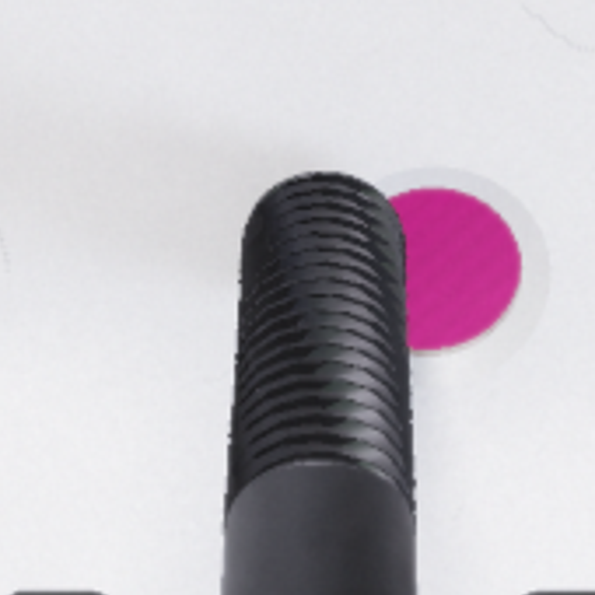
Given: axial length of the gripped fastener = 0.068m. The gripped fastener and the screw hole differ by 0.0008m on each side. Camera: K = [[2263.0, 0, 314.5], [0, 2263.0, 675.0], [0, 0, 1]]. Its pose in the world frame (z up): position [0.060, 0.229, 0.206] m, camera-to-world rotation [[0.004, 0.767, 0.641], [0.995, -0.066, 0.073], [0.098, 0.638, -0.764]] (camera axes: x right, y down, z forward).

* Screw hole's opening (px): (431, 280)
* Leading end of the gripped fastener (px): (323, 239)
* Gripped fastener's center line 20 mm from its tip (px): (321, 399)
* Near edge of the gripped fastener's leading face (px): (318, 168)
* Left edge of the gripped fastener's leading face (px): (244, 244)
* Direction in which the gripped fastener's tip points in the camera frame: [0.01, -0.67, 0.74]
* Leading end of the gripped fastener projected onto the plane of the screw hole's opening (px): (323, 234)
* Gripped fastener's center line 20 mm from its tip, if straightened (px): (325, 362)
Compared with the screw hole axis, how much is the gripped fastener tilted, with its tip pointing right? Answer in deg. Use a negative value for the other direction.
1.2
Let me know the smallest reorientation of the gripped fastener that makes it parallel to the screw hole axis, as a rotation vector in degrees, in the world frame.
[-1, -8, -1]
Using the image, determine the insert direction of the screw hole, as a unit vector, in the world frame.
[0.10, 0.10, -0.99]
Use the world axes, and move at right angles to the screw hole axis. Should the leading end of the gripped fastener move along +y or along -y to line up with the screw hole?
+y
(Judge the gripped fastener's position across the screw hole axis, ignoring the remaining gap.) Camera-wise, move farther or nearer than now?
Farther
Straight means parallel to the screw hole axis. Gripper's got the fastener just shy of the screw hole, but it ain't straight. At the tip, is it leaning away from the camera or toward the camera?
Toward
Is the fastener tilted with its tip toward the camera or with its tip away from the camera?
It's tilted 7.8° with its tip toward the camera.
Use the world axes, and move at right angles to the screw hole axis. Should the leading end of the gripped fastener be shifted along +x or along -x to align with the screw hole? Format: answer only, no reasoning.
+x
